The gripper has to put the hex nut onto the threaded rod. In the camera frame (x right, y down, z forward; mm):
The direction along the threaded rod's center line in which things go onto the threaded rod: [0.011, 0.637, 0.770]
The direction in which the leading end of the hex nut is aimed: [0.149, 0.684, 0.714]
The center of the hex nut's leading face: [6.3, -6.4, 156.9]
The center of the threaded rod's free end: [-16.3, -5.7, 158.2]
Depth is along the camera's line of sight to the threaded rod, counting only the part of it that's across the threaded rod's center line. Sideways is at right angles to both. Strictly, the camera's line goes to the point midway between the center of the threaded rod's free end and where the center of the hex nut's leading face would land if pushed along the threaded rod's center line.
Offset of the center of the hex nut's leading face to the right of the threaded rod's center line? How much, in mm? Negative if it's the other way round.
23
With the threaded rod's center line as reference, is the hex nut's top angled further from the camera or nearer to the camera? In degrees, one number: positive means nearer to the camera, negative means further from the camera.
-5
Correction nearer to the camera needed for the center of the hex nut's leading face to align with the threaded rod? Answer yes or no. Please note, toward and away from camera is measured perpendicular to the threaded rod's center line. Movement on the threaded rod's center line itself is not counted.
no
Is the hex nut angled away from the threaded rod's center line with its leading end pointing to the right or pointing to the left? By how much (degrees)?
right, 8°
